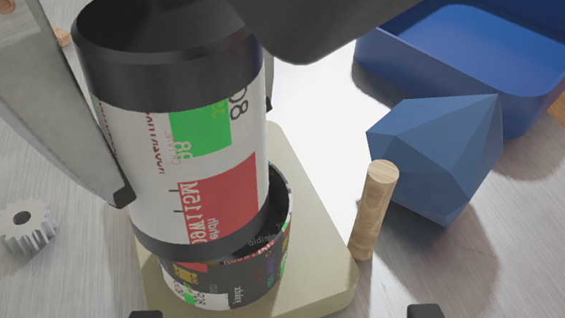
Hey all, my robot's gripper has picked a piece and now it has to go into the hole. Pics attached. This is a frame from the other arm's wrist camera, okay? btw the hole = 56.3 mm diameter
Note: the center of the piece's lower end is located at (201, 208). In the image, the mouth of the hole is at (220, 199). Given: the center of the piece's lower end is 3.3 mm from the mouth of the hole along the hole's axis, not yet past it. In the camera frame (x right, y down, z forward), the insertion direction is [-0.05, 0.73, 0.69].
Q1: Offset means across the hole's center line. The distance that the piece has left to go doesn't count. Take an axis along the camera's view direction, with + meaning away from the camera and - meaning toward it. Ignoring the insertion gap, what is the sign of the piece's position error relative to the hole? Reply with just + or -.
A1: -
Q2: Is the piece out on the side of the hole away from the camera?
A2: No
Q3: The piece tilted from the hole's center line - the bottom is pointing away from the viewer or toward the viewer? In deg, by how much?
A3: Toward, 6 degrees
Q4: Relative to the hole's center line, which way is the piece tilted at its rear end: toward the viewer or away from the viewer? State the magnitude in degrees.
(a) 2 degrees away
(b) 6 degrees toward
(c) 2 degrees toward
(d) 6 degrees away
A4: d
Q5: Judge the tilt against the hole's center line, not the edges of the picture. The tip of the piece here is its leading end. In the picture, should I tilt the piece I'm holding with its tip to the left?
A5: Yes
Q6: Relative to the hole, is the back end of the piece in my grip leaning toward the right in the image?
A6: No
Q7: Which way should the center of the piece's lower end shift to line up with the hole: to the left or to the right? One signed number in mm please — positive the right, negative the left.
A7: 7.9
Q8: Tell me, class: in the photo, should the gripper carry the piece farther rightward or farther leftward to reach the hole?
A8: It should carry it farther rightward.
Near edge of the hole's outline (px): (227, 261)
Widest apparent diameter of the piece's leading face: 128 px
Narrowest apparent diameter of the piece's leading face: 94 px
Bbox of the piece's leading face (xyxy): [137, 165, 264, 261]
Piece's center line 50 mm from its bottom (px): (183, 104)
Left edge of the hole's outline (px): (150, 207)
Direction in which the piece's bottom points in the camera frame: [0.01, 0.79, 0.62]
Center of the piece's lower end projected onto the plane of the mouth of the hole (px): (202, 213)
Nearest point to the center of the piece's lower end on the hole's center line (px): (220, 194)
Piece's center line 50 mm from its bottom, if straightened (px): (190, 113)
